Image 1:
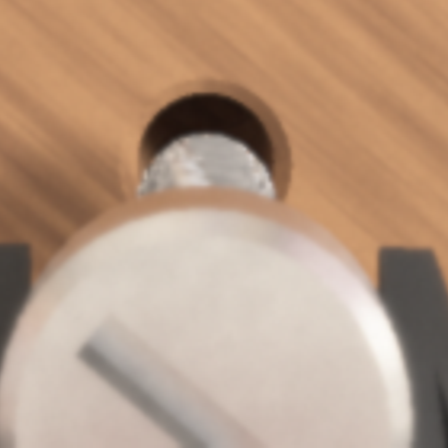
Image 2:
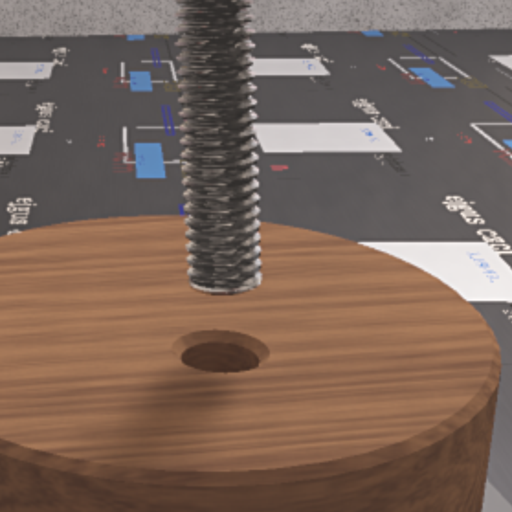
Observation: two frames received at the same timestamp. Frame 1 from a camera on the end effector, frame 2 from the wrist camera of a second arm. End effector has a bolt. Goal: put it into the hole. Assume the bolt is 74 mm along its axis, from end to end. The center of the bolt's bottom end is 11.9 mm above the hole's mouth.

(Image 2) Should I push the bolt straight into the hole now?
Not yet. Swing the bolt's tail end 4 deg right and 3 deg towards the camera, pivoting on its tip. Then slide it straight in.
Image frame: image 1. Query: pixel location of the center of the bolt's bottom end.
x=205, y=201
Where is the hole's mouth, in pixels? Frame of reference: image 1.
x=205, y=165
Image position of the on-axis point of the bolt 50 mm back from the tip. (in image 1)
x=204, y=329
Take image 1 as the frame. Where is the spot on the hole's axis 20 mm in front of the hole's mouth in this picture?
x=205, y=222
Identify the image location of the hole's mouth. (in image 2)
x=220, y=350
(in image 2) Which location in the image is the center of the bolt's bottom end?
x=224, y=283
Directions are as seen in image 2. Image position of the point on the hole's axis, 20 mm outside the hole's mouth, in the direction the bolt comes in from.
x=224, y=236
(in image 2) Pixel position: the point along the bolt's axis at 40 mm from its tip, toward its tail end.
x=214, y=31
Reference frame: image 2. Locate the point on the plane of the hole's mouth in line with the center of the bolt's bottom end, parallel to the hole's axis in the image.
x=222, y=351
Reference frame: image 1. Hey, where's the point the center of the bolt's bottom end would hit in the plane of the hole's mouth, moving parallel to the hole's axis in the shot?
x=206, y=169
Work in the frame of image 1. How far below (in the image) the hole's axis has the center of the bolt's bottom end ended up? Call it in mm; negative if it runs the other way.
+0.3
